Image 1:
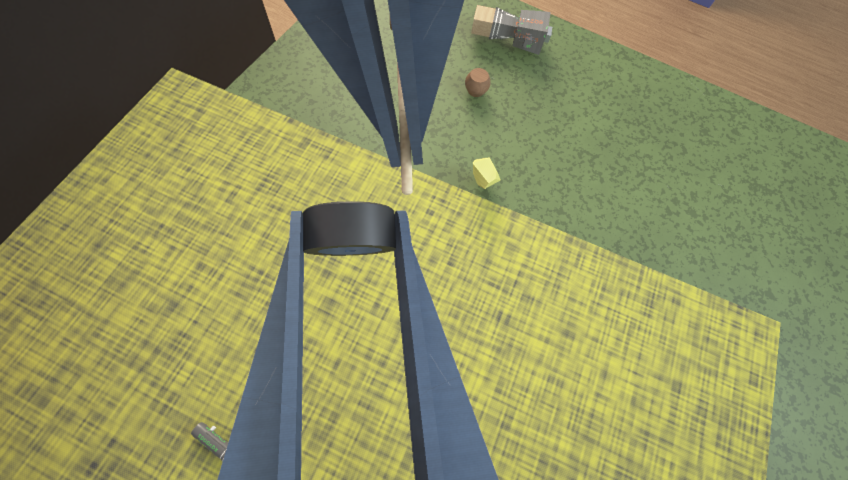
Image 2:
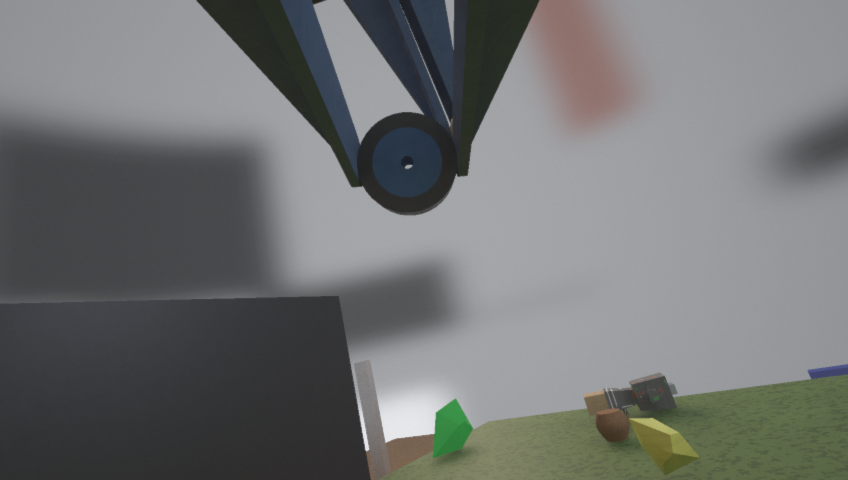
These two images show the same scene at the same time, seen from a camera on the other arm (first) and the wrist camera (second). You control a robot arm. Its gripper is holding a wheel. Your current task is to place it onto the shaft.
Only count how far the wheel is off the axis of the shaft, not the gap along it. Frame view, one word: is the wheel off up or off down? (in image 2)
down
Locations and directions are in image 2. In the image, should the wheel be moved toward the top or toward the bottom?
Top
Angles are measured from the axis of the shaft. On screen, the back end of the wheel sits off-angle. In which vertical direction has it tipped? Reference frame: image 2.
Up
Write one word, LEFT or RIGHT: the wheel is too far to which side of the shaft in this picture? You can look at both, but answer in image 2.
LEFT
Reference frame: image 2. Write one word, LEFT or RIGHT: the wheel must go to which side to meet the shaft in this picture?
RIGHT
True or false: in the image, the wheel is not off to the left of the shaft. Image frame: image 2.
False
